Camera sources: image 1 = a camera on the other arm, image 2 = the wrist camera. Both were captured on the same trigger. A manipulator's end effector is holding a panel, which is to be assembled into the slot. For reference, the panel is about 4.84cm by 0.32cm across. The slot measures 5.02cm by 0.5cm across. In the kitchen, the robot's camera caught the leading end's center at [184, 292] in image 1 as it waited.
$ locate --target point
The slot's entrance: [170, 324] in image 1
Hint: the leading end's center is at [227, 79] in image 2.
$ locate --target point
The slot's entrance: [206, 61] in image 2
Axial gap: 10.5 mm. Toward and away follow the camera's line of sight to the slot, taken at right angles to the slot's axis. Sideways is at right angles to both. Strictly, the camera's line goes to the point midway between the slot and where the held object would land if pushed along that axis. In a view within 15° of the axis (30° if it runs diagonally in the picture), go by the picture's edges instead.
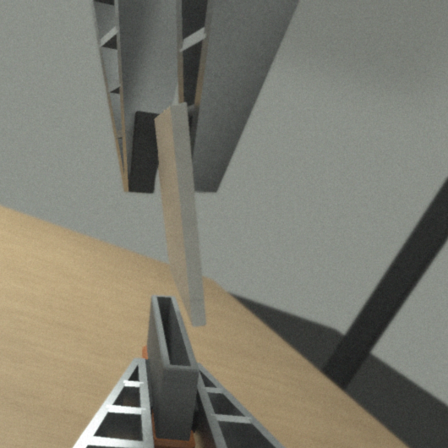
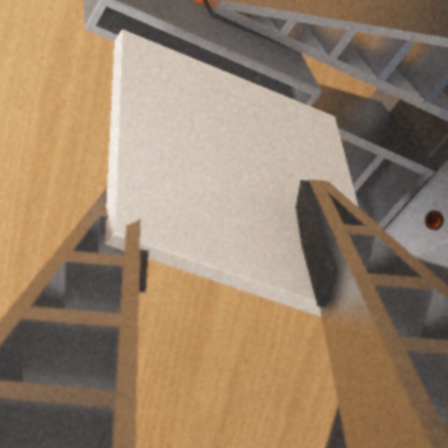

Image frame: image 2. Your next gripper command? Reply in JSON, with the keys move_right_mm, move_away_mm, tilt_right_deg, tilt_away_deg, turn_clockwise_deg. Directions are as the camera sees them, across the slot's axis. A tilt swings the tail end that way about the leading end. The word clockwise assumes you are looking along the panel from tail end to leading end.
{"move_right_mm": -2.8, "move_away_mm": 1.0, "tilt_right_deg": 8, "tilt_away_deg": -8, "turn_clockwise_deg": 1}

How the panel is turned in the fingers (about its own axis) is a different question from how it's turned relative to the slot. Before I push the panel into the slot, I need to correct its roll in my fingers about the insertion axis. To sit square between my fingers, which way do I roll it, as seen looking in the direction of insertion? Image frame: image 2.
Counterclockwise

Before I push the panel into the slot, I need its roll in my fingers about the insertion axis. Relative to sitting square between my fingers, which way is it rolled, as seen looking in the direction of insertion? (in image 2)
Clockwise

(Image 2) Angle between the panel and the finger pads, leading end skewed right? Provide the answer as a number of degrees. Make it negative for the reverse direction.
-2

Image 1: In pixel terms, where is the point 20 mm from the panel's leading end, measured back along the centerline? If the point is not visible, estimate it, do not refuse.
[177, 222]

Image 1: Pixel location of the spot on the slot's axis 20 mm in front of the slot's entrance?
[177, 258]

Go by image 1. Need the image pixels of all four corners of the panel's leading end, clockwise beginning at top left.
[169, 270], [179, 268], [206, 325], [192, 327]

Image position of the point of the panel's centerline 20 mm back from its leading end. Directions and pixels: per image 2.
[236, 153]

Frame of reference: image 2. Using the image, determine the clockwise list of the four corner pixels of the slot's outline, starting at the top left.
[106, 6], [312, 95], [299, 112], [95, 25]

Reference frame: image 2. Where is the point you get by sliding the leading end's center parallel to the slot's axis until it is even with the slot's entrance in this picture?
[218, 53]

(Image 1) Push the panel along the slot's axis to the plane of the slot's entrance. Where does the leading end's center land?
[180, 327]
